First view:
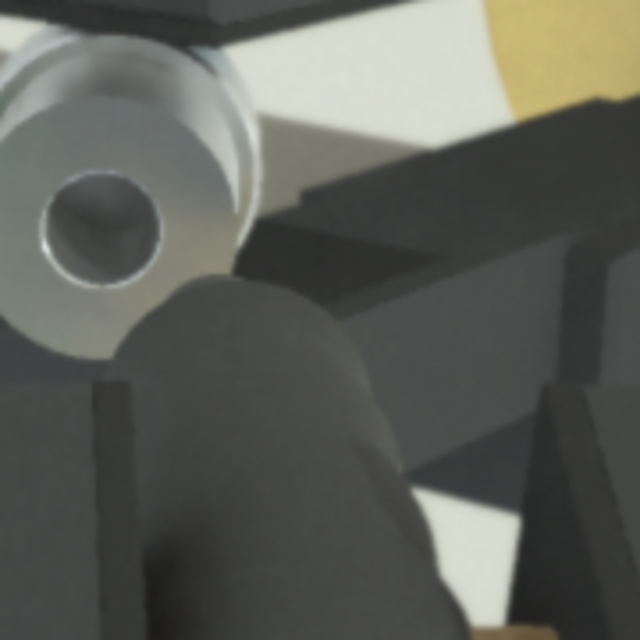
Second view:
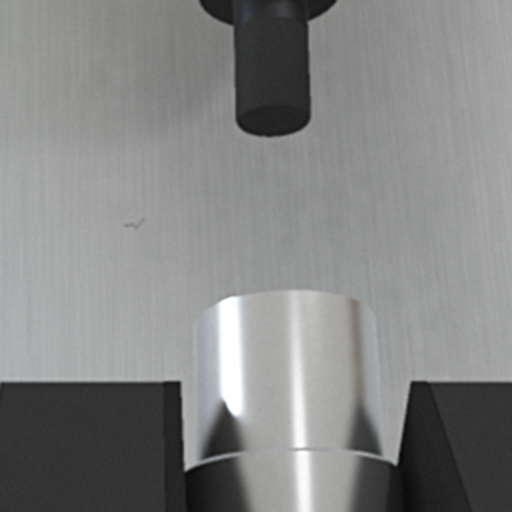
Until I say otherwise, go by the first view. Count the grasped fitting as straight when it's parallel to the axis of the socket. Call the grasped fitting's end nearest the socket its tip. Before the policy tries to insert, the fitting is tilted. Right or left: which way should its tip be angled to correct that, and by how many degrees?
Right, 5 degrees
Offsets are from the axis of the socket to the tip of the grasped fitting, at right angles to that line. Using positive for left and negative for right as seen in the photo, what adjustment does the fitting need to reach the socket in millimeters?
+7 mm
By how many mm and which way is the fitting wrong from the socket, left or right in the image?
7 mm right
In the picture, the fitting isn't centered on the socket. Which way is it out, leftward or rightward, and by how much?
Rightward, 7 mm
